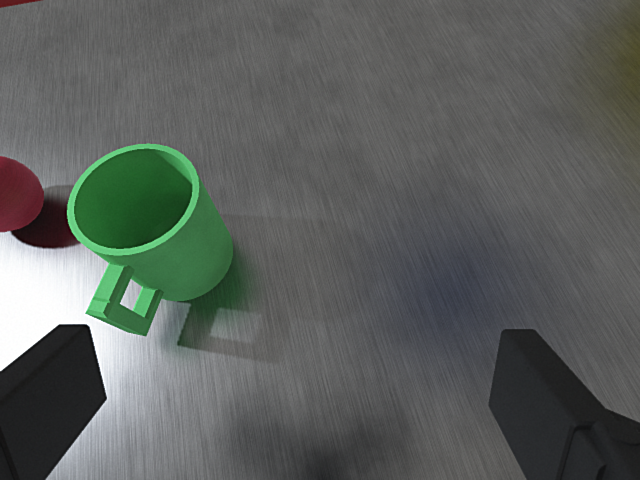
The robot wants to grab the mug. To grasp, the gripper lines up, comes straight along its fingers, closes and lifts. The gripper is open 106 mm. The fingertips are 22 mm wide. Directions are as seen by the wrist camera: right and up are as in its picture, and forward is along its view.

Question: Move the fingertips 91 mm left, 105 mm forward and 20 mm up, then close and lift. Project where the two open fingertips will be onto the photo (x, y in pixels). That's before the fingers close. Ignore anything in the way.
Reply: (44, 264) and (236, 266)

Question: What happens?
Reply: It's held firmly, and lifts cleanly.

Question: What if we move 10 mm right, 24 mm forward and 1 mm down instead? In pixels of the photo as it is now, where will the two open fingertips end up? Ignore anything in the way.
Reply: (171, 342) and (492, 347)

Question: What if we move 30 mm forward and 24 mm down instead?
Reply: (148, 404) and (454, 409)
